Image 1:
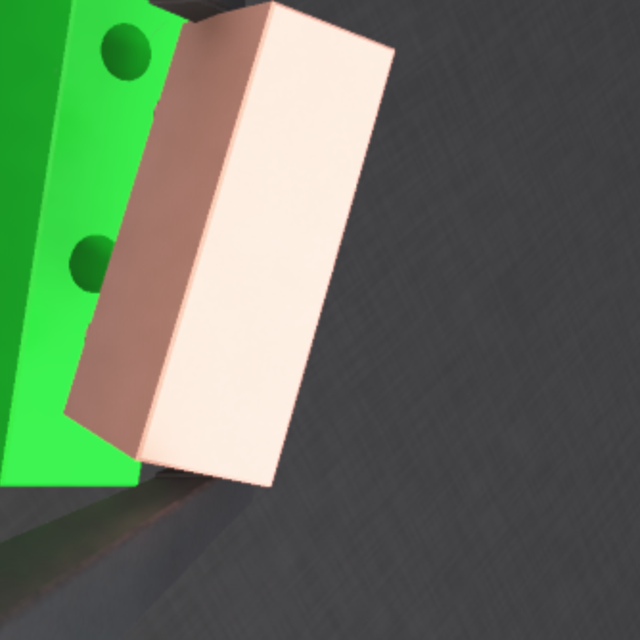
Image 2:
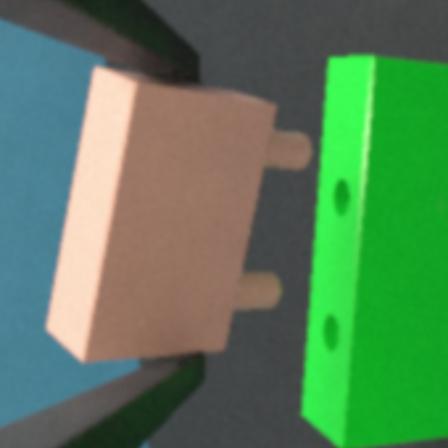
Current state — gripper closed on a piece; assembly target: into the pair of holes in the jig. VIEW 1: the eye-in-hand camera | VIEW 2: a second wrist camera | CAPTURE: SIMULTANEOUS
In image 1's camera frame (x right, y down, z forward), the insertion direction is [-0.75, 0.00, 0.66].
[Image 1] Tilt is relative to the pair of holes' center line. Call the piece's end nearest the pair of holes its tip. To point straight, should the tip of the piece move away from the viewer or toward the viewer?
toward

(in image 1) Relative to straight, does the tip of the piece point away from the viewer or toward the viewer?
away

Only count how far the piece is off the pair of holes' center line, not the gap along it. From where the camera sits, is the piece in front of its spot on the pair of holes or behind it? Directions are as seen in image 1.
in front

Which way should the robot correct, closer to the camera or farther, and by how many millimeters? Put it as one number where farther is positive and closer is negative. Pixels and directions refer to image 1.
+3.4 mm

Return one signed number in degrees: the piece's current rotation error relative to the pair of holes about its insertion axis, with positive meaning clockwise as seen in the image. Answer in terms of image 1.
7

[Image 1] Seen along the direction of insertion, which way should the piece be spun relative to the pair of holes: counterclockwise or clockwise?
It should be spun counterclockwise.

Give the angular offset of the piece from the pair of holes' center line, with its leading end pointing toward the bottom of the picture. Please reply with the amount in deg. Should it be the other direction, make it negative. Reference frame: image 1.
-1

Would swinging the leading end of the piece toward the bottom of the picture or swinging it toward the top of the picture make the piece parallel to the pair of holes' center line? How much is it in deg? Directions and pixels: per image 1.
1 deg down

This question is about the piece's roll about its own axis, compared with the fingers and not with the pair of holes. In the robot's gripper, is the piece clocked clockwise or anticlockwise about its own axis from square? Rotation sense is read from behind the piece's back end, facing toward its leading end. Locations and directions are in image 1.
clockwise
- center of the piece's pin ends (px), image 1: [146, 226]
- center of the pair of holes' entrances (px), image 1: [111, 156]
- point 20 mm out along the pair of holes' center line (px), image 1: [188, 154]
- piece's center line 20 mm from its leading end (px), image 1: [191, 232]
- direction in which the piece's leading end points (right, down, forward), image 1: [-0.53, -0.02, 0.85]
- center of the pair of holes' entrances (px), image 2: [336, 265]
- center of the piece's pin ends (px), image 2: [286, 221]
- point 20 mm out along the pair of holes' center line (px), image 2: [257, 266]
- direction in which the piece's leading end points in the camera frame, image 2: [0.71, 0.07, 0.70]
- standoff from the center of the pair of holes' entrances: 14.5 mm
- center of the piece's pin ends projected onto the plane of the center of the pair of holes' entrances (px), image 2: [342, 222]
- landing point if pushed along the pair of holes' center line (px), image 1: [91, 224]

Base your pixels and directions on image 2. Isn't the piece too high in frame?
Yes

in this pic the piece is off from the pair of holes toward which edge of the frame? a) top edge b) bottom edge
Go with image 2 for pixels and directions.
a
